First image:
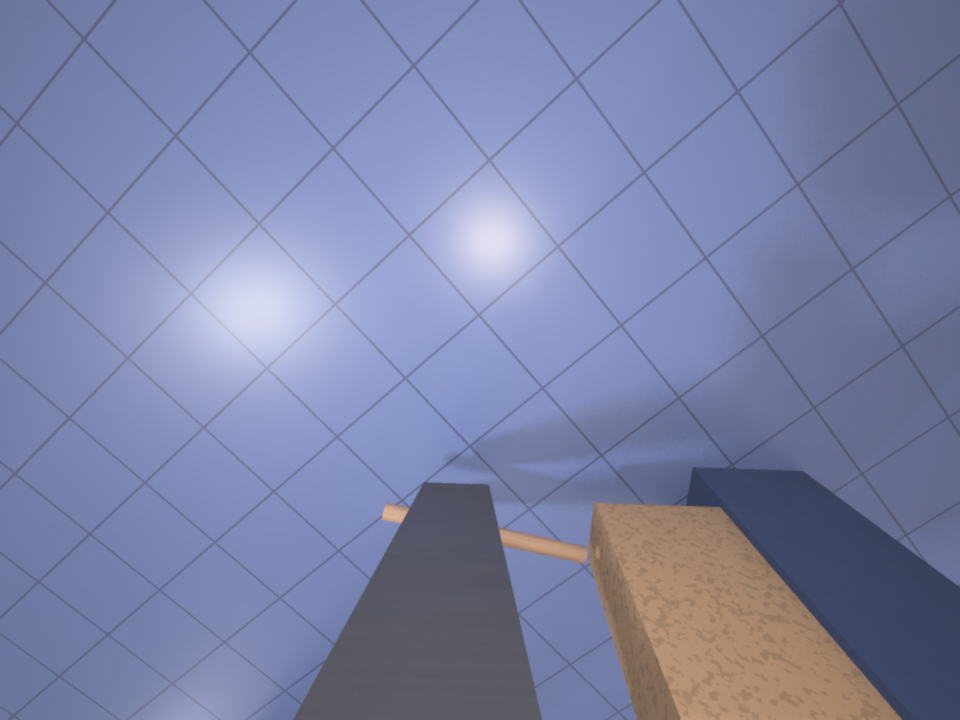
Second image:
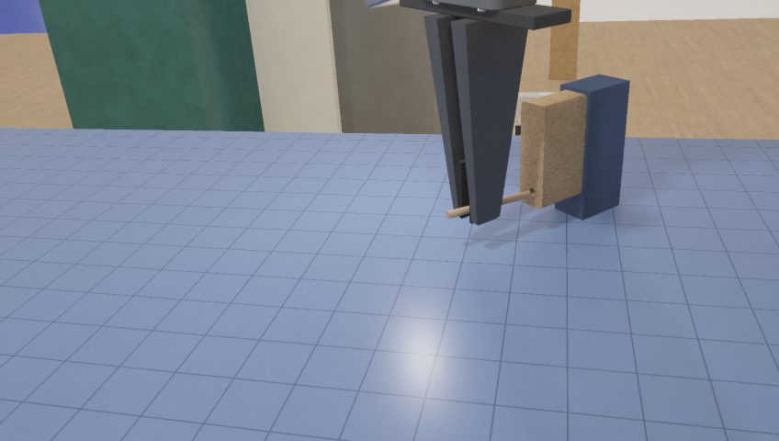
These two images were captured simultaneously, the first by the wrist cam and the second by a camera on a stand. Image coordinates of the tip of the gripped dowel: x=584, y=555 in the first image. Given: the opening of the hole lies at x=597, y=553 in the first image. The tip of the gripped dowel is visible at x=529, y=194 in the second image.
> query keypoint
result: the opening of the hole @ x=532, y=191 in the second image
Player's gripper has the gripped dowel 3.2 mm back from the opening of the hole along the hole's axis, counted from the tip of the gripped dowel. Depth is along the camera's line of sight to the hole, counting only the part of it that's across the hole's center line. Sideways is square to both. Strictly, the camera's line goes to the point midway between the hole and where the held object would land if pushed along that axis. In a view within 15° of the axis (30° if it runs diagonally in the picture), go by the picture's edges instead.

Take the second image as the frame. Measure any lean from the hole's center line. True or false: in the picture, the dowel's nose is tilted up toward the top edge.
False
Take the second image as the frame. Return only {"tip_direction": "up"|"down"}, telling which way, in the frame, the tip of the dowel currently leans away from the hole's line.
{"tip_direction": "down"}
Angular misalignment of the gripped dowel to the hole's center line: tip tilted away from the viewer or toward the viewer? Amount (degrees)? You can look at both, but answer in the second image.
10° toward
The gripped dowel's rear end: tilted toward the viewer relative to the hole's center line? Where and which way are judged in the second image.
no
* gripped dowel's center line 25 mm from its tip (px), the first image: x=489, y=534
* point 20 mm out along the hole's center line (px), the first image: x=519, y=550
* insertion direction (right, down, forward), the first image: [1.00, 0.04, 0.00]
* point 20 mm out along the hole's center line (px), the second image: x=506, y=201
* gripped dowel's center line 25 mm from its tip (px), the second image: x=491, y=204
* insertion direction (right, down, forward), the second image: [0.82, -0.28, 0.49]
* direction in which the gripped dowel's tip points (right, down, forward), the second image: [0.92, -0.23, 0.33]
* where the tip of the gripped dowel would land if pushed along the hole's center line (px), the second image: x=533, y=192
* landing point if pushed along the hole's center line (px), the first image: x=597, y=555
